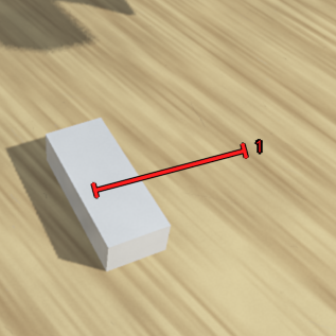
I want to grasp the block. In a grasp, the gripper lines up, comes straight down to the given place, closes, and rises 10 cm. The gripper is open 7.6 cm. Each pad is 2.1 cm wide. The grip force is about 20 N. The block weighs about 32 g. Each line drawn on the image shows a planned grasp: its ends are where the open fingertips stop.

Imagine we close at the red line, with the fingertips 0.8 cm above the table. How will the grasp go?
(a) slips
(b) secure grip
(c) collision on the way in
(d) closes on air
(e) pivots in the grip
c
